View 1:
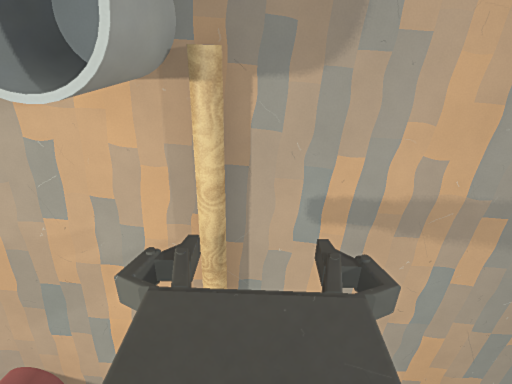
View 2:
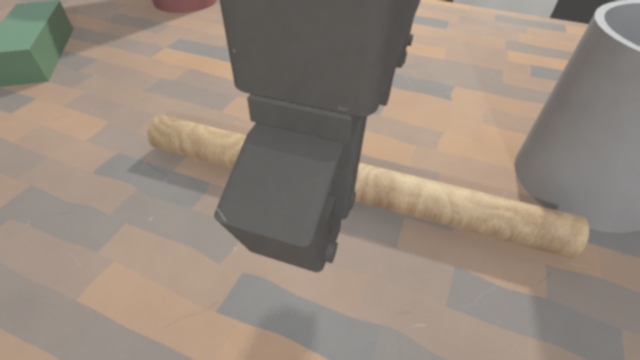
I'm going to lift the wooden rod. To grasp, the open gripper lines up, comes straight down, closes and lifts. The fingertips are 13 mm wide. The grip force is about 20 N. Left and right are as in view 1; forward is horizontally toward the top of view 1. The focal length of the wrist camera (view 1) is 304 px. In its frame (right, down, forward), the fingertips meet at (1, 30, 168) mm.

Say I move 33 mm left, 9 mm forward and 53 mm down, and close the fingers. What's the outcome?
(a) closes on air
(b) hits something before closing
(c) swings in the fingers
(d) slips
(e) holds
e

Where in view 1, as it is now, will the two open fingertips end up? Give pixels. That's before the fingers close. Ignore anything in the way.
(166, 189) and (257, 192)

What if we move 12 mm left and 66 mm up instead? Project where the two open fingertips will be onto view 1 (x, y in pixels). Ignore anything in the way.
(133, 353) and (311, 360)

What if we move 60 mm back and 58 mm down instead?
(219, 263) and (298, 265)
